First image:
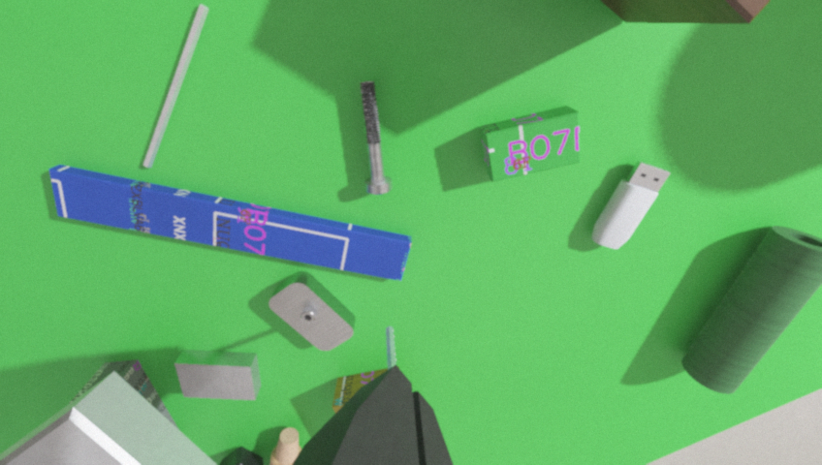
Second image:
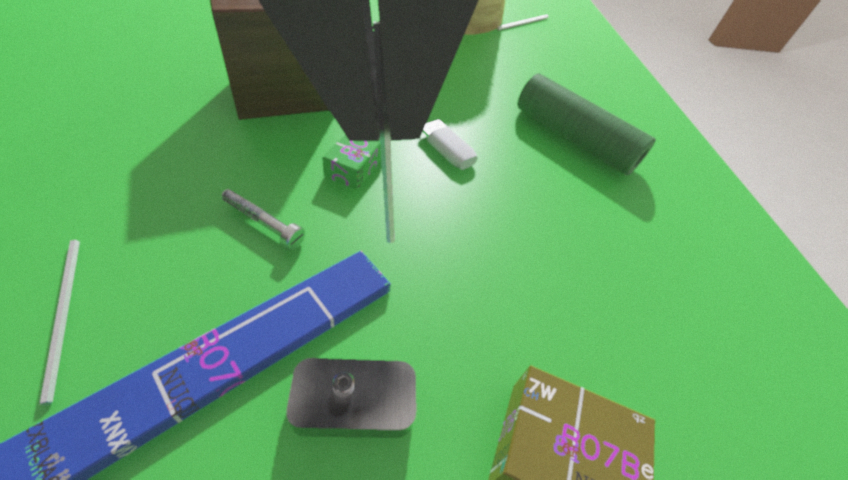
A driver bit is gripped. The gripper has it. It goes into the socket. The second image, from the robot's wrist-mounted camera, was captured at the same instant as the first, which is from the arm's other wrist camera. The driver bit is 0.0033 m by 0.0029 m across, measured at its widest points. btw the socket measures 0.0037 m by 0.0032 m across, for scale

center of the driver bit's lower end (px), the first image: (389, 329)
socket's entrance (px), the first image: (307, 317)
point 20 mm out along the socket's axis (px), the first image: (297, 348)
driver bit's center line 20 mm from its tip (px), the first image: (391, 359)
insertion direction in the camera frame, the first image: [-0.01, -0.47, 0.88]
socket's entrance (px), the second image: (343, 381)
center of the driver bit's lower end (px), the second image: (390, 240)
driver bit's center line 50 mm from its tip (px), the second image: (383, 97)
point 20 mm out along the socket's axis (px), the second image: (341, 355)
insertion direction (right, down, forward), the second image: [-0.13, 0.64, 0.76]
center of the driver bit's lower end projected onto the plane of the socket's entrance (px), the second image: (386, 281)
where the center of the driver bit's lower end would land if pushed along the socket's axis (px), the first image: (391, 292)
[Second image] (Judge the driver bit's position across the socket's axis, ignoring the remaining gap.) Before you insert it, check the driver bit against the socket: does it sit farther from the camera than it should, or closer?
Farther
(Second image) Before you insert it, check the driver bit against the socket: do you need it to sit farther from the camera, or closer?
Closer
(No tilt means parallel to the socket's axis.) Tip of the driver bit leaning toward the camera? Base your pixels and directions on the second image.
Yes
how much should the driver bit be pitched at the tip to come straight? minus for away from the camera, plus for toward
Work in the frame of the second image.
-10°
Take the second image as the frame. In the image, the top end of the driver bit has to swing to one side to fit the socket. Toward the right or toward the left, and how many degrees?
Toward the right, 6°
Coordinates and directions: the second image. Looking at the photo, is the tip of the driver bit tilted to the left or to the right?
To the right.
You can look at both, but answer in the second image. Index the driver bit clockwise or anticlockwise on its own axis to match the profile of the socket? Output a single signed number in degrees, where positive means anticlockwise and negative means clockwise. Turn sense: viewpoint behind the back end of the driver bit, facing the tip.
2
